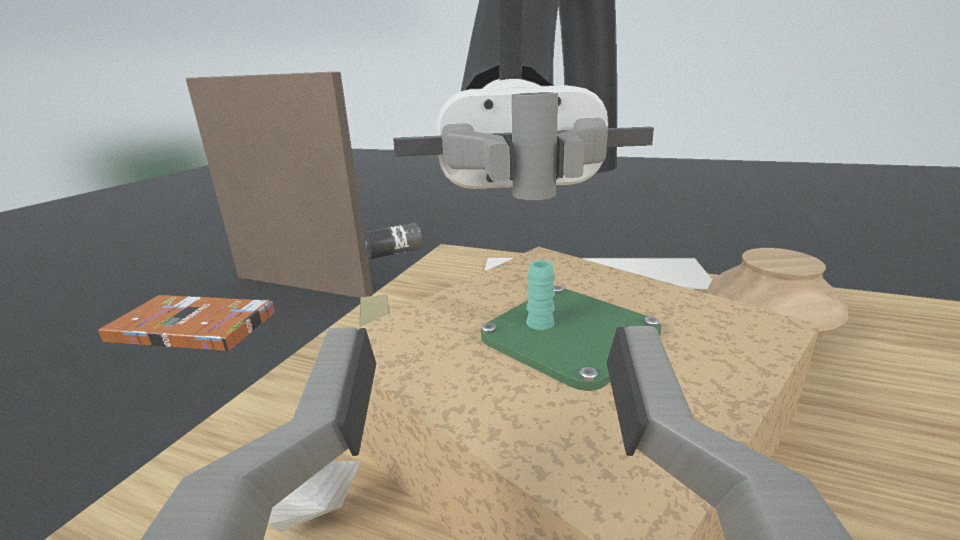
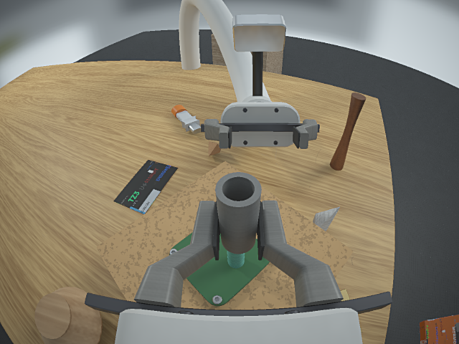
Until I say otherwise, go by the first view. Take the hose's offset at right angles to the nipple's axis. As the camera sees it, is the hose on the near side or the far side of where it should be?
the far side
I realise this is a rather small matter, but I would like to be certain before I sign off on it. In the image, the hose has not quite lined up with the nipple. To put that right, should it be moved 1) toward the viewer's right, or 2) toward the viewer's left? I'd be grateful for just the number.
1
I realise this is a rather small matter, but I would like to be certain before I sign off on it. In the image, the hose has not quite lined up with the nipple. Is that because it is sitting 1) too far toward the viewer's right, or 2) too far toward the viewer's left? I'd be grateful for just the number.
2
